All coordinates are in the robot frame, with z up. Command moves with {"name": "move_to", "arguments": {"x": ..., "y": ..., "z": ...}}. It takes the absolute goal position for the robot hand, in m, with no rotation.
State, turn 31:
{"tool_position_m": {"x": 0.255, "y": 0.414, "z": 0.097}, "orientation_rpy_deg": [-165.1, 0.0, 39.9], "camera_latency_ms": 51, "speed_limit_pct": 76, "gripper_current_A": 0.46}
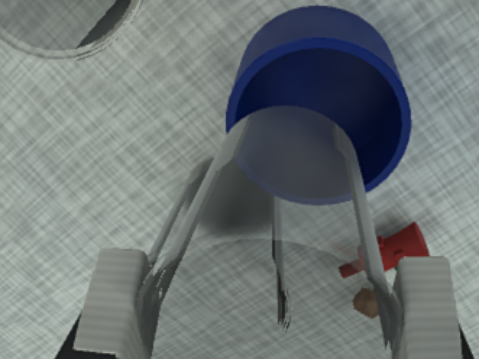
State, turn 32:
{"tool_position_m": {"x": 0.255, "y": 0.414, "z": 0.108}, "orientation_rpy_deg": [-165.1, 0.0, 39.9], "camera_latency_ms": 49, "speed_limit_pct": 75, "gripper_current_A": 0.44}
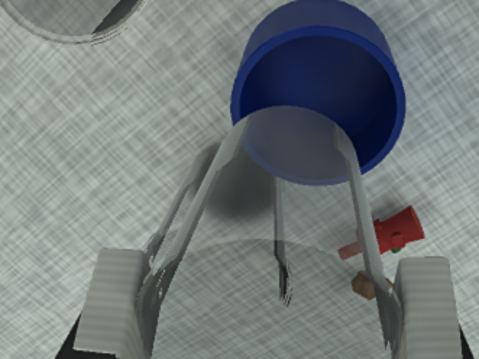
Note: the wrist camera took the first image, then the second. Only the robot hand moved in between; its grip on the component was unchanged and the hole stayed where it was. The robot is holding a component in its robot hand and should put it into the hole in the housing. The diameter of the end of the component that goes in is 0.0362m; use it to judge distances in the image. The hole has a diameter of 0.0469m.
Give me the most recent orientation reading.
[-165.1, 0.0, 39.9]
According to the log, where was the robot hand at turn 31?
{"x": 0.255, "y": 0.414, "z": 0.097}
